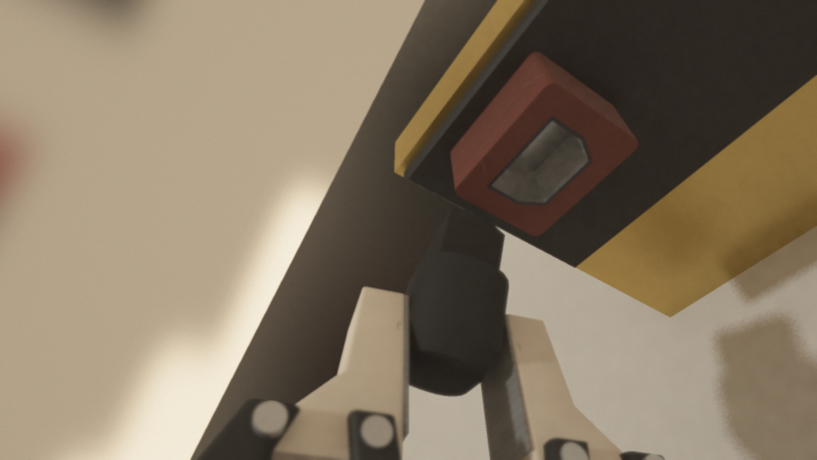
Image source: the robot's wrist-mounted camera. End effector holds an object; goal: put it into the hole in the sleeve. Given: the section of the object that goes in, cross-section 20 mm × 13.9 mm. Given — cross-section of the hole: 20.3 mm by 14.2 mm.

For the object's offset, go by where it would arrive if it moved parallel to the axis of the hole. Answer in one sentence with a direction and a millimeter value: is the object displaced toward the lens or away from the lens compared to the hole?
It is displaced 7.5 mm away from the lens.
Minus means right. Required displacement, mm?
-21.1 mm
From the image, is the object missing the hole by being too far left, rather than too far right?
Yes
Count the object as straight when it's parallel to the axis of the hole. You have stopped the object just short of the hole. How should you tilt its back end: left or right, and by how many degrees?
Right, 17°
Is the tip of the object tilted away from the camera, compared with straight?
No
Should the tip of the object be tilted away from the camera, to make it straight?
Yes
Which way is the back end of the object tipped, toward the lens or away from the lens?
Away from the lens
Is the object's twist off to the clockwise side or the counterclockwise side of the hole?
counterclockwise
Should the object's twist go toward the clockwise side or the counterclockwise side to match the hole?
clockwise
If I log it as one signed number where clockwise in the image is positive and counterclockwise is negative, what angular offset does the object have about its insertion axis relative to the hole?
-17°
